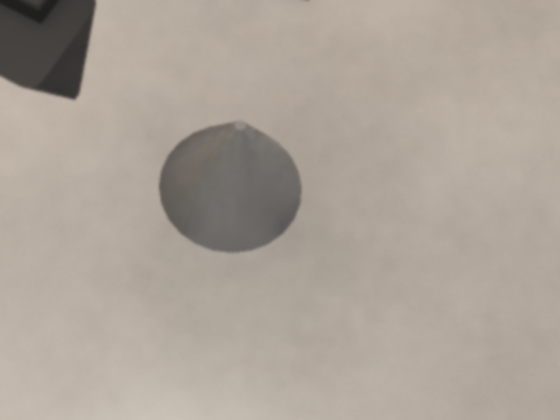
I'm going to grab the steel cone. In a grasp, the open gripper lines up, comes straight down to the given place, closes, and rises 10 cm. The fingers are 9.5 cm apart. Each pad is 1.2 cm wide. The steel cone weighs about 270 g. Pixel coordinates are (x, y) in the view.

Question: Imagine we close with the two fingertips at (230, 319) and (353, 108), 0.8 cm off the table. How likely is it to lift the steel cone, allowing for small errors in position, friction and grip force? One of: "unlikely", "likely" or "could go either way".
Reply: unlikely
